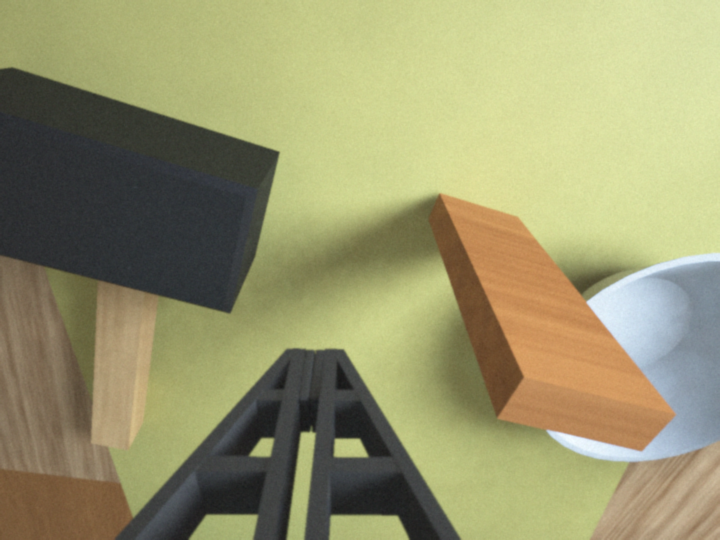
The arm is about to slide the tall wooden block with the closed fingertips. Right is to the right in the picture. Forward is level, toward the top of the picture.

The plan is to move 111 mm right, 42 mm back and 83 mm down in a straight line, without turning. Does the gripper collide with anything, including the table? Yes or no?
Yes
